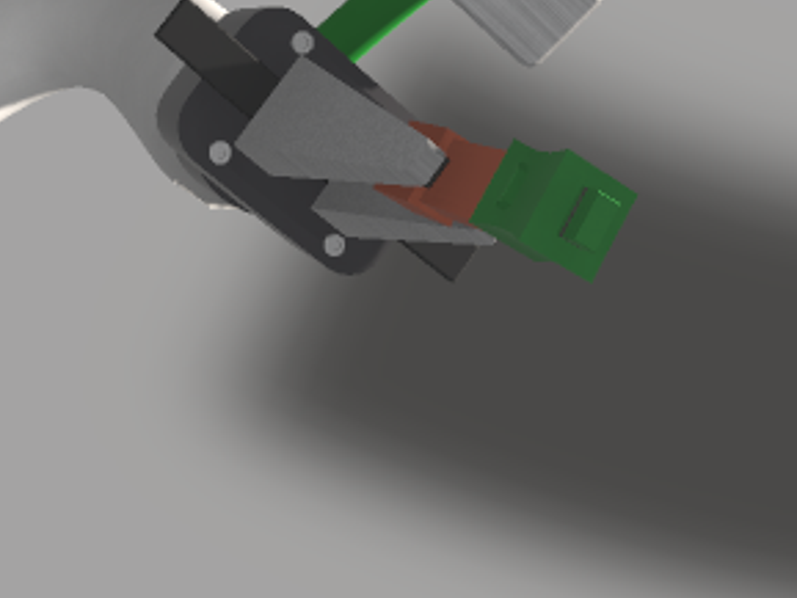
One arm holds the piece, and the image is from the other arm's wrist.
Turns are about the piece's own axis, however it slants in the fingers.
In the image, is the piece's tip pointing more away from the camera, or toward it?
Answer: toward

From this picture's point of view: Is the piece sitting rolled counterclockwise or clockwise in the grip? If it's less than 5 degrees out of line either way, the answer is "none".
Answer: counterclockwise

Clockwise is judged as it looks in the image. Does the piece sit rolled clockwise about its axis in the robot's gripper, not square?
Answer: no

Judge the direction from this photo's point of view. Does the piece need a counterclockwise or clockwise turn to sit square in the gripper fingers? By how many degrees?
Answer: clockwise, 8 degrees
